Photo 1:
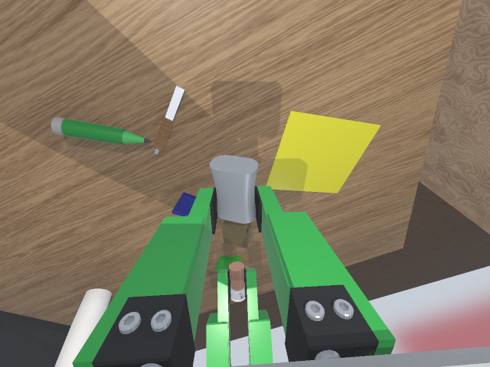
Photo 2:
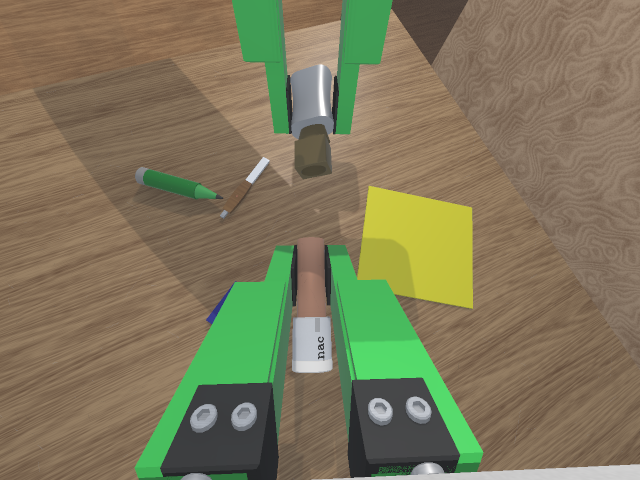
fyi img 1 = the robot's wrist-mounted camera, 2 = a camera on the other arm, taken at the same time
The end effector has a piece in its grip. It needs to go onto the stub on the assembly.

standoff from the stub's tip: 47.6 mm
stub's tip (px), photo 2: (310, 239)
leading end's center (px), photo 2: (313, 170)
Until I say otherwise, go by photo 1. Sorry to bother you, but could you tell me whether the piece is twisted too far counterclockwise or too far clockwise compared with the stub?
Clockwise
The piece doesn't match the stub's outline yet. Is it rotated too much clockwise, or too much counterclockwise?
It's rotated too much clockwise.
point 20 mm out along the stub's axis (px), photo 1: (236, 255)
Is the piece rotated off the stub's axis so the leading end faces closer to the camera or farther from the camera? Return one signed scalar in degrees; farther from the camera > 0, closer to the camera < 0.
0.0
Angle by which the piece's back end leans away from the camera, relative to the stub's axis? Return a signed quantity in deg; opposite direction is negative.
0.0
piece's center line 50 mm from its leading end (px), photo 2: (311, 109)
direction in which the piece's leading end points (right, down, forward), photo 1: [0.01, 0.79, 0.62]
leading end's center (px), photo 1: (237, 238)
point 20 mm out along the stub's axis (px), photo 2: (310, 209)
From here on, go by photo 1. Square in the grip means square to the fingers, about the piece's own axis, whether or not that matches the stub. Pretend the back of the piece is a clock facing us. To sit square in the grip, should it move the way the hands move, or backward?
It should move backward, 19.0°.
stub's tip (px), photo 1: (236, 266)
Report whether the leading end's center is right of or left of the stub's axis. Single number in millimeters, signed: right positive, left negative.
+2.5
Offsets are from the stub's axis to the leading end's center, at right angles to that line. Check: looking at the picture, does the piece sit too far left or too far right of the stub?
Too far right
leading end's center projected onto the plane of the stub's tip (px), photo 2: (314, 239)
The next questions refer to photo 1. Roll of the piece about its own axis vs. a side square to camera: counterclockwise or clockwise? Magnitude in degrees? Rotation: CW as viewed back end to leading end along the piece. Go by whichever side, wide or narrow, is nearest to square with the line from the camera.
clockwise, 20.0°
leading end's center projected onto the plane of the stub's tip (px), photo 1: (238, 266)
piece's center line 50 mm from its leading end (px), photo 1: (235, 196)
